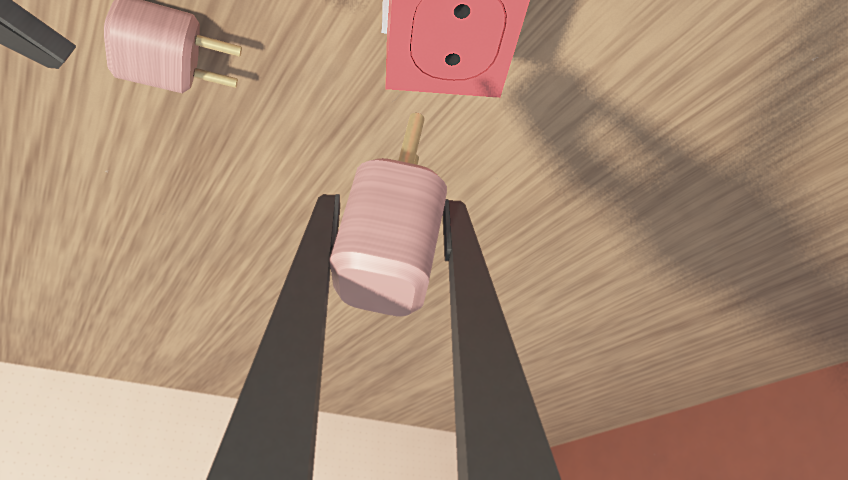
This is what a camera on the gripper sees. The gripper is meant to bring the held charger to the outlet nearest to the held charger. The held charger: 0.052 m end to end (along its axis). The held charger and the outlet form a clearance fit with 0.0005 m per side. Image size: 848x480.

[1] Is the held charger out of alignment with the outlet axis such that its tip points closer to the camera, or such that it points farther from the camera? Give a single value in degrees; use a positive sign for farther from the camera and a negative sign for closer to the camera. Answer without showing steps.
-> -3
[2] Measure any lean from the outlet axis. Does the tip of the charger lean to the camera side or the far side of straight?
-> It leans to the camera side, by 3°.
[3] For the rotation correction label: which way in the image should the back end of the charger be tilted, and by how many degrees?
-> Right, 12°
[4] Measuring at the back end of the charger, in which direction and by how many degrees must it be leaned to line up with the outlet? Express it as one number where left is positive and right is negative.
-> -12°
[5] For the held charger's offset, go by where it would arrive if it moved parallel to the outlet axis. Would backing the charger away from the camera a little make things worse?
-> Yes
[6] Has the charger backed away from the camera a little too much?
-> Yes
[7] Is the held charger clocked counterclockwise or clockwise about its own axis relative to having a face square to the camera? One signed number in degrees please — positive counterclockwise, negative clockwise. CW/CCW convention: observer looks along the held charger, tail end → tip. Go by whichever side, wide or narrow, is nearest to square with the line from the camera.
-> 4
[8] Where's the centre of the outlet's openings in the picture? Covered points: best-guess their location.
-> (457,36)
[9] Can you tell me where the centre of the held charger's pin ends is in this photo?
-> (414,137)
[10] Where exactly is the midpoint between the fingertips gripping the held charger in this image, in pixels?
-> (392,202)
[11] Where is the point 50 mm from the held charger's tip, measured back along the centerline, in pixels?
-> (377,287)
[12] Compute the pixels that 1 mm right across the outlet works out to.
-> 3.0
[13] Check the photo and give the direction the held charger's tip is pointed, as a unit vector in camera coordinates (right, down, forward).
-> [0.19, -0.86, 0.47]
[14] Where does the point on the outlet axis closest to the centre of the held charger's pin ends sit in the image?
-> (463,124)
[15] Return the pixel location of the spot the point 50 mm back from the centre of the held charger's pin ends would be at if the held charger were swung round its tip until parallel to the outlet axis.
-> (416,284)
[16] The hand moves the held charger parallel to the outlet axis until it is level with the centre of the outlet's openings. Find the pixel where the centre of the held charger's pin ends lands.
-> (414,49)
